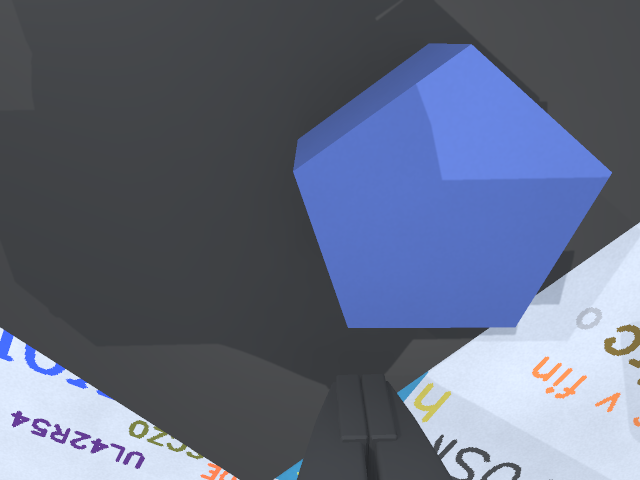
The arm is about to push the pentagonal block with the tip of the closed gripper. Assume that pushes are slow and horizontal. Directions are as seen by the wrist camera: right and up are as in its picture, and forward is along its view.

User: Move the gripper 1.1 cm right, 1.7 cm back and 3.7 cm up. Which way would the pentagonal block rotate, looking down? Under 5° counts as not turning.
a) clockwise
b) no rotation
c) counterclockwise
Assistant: b
